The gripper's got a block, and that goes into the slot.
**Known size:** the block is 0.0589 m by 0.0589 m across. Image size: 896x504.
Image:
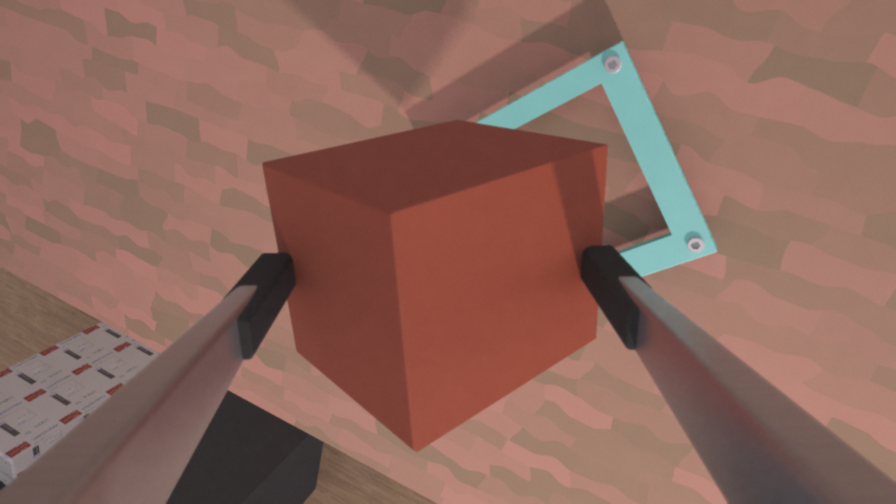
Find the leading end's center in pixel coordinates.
(524, 223)
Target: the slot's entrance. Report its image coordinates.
(562, 193)
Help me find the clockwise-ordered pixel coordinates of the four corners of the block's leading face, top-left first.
(458, 119), (609, 144), (597, 337), (465, 278)
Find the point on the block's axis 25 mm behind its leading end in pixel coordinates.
(466, 246)
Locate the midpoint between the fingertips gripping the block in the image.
(438, 264)
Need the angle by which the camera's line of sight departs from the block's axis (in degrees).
46.2
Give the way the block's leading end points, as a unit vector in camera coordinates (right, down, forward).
[0.76, -0.30, 0.58]
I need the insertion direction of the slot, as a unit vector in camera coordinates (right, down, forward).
[0.40, -0.35, 0.85]
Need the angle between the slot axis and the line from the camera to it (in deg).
19.7
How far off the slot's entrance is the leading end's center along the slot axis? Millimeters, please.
46 mm
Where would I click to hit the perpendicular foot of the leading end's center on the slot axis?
(529, 231)
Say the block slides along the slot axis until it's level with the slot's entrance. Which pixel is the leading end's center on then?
(558, 187)
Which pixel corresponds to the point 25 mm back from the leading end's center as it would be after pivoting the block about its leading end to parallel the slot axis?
(499, 250)
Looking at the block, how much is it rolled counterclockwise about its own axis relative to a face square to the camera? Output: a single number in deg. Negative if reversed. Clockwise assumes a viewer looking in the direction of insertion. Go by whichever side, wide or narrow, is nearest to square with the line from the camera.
-29.7
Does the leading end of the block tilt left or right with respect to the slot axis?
Right
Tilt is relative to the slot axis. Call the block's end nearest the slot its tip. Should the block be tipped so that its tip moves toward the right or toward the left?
Its tip should move toward the left.
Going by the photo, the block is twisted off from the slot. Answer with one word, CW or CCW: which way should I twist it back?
CCW
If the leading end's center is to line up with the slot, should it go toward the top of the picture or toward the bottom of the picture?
Down
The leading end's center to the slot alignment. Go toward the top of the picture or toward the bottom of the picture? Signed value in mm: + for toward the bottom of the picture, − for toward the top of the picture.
+2
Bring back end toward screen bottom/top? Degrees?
Toward screen top, 3.2°
